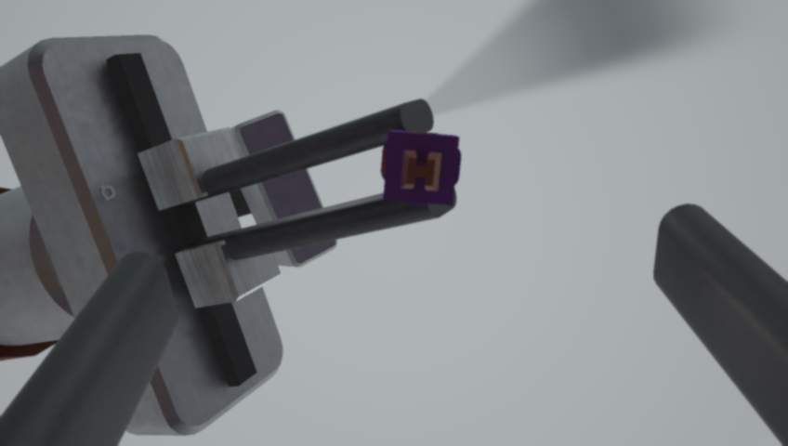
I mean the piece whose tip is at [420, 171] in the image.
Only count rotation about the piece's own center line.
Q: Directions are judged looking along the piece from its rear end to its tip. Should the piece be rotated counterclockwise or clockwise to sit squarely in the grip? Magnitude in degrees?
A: Clockwise, 22 degrees
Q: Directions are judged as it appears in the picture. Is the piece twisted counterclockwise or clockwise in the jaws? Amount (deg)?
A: Clockwise, 22 degrees
